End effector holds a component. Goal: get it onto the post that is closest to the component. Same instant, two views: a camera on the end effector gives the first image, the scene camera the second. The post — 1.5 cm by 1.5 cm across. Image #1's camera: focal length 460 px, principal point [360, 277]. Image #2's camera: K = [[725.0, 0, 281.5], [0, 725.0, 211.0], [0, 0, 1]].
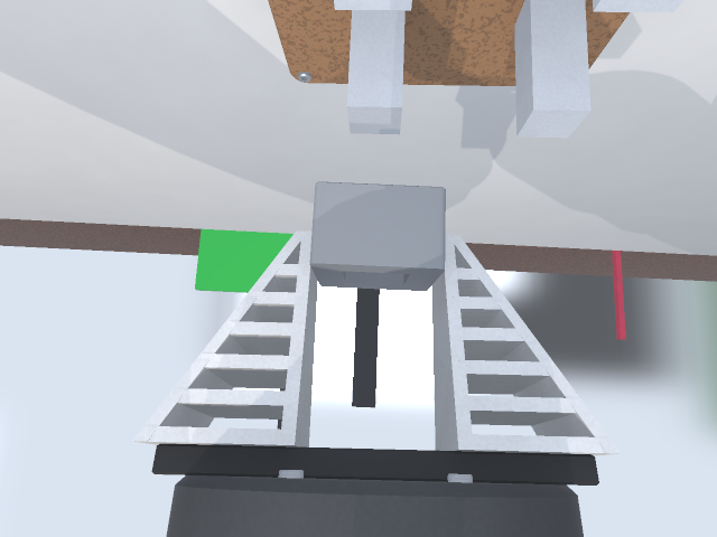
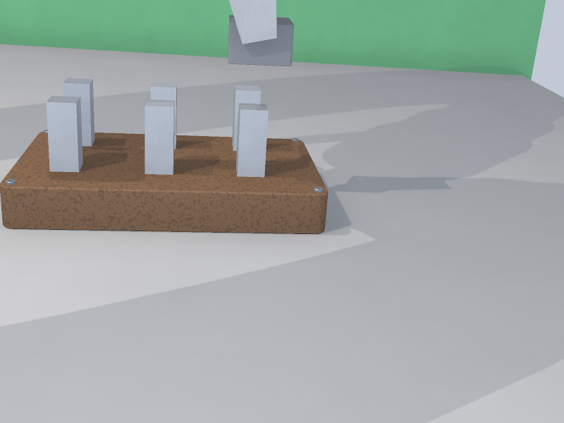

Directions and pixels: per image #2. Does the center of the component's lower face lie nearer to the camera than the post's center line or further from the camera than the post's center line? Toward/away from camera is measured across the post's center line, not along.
Further

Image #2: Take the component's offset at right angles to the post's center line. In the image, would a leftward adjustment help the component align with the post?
Yes

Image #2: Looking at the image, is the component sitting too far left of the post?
No

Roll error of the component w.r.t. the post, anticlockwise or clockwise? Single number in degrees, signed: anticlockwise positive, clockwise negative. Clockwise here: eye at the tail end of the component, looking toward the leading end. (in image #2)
-2

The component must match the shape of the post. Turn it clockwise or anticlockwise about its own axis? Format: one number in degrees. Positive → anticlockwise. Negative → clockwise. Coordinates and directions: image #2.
2
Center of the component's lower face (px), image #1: [378, 206]
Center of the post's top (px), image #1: [374, 121]
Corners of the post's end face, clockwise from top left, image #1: [346, 106], [402, 107], [399, 134], [350, 133]
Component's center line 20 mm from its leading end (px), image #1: [375, 276]
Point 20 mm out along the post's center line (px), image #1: [372, 187]
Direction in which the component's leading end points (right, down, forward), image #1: [0.05, -0.98, 0.19]
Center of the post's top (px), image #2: [253, 106]
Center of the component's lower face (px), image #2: [258, 59]
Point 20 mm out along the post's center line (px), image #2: [255, 69]
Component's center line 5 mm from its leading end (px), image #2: [259, 50]
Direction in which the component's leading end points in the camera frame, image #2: [-0.05, 0.93, 0.36]
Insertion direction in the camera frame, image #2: [-0.06, 0.93, 0.36]
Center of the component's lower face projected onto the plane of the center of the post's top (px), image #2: [256, 106]
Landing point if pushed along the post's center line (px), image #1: [381, 124]
